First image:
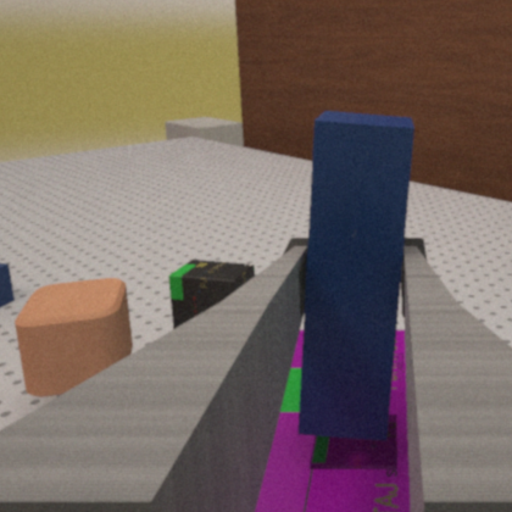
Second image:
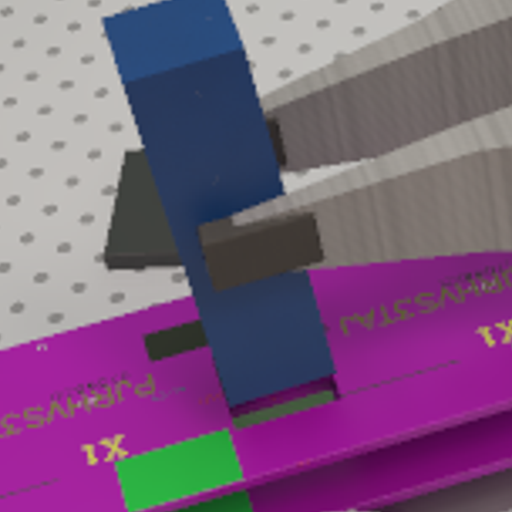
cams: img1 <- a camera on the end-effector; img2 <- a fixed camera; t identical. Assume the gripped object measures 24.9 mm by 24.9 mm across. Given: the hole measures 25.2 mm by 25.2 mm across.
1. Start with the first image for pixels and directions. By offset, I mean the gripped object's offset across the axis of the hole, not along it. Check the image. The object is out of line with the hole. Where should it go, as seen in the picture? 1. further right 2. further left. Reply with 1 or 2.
1
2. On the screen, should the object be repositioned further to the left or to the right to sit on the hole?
It should be repositioned further to the right.
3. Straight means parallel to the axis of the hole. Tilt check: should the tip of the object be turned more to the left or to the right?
right
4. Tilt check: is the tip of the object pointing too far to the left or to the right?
left
